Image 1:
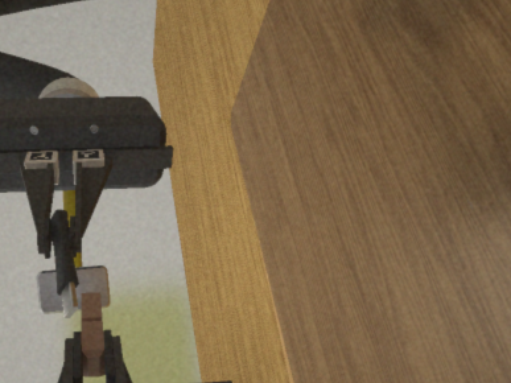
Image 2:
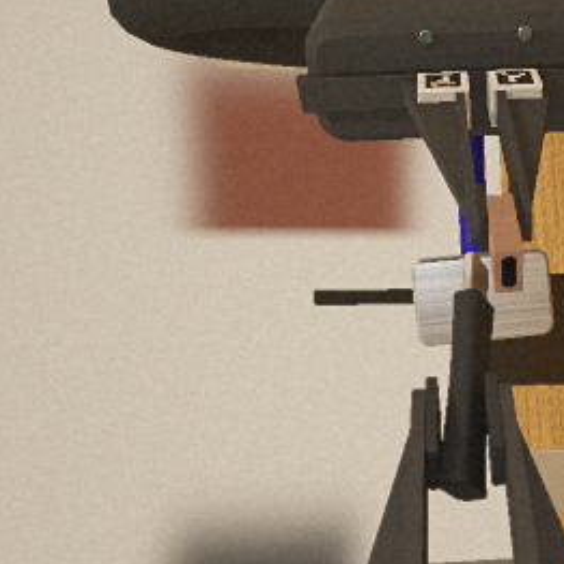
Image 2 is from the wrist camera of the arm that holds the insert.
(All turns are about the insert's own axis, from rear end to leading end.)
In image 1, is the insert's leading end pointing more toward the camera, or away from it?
toward
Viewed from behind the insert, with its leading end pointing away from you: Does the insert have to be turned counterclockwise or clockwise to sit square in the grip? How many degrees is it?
clockwise, 28°
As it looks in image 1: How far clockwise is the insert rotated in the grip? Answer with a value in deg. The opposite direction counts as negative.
28
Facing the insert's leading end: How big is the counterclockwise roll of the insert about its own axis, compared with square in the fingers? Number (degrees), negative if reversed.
-28
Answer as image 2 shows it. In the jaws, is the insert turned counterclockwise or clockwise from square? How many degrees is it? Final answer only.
counterclockwise, 28°
